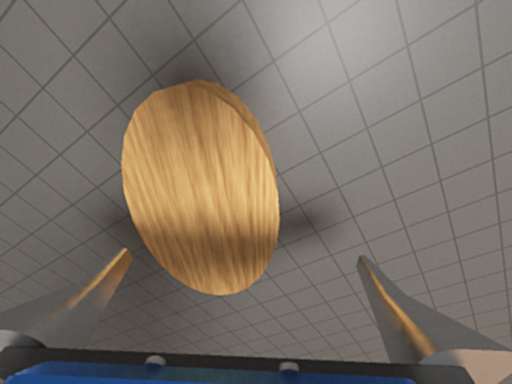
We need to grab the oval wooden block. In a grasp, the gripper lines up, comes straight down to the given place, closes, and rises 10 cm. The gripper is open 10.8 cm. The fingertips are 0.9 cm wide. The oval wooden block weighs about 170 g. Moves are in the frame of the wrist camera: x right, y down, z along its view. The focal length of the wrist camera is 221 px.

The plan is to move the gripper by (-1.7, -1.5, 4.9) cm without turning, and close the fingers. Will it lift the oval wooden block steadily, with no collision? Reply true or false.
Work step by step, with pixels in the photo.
Open fingertips: (146, 213) and (300, 216)
Their height above the table: 0.9 cm
Way in: clear.
The fingers overlap it by 2.0 cm from their tips.
Width at the pads: 8.6 cm
Once gripped, the pads press on it about 5° from head-on.
Weight: about 170 g
Center of mass: (210, 206), 1.1 cm horizontally from the middle of where it's gripped
The pads can hold that.
Answer: true
